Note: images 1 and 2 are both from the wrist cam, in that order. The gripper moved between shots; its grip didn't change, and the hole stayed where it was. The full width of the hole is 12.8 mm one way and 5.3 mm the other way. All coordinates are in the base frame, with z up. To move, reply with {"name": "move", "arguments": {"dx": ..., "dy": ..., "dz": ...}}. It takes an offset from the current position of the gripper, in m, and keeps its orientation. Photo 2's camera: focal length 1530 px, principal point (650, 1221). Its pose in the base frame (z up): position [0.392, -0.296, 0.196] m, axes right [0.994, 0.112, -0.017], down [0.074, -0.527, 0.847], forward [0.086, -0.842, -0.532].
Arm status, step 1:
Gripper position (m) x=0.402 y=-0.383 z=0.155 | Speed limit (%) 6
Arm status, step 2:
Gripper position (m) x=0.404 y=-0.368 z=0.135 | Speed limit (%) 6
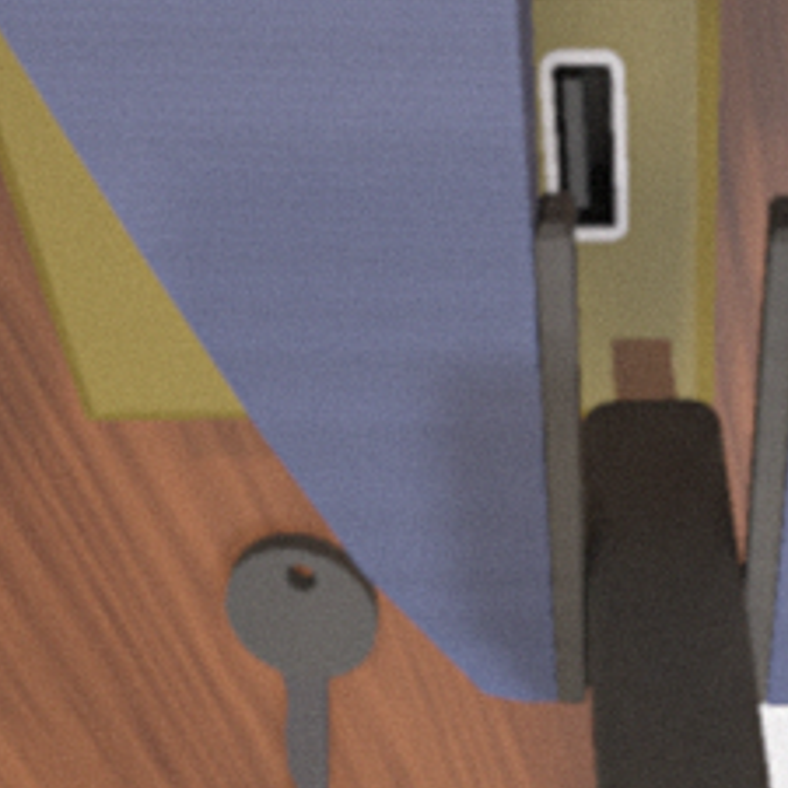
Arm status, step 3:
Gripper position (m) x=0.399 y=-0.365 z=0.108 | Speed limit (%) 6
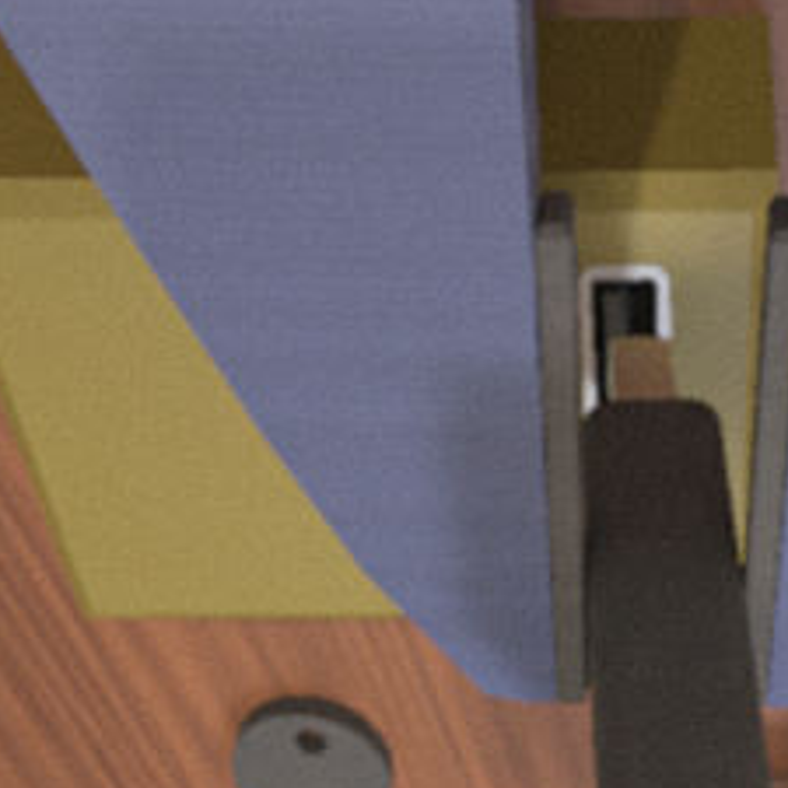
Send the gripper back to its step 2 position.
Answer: {"name": "move", "arguments": {"dx": 0.005, "dy": -0.003, "dz": 0.027}}
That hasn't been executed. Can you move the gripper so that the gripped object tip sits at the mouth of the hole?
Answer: {"name": "move", "arguments": {"dx": -0.001, "dy": -0.001, "dz": -0.008}}
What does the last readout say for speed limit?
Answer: 6%
